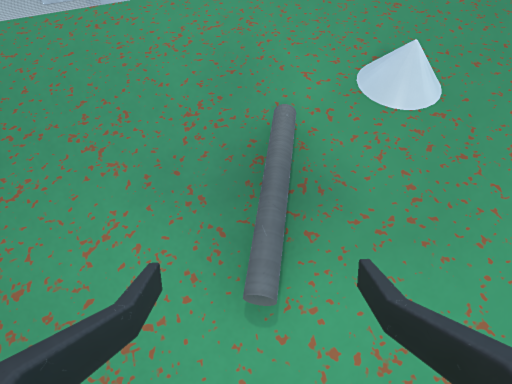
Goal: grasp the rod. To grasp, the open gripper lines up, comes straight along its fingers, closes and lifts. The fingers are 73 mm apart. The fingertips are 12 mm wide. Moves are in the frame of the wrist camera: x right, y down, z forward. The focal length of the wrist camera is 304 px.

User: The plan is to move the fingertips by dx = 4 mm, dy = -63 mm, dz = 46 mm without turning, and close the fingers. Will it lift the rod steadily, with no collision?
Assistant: No.

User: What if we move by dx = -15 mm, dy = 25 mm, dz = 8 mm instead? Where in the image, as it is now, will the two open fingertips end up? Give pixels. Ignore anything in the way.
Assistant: [130, 333] and [313, 330]

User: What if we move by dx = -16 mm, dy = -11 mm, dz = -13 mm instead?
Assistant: [100, 255] and [321, 251]
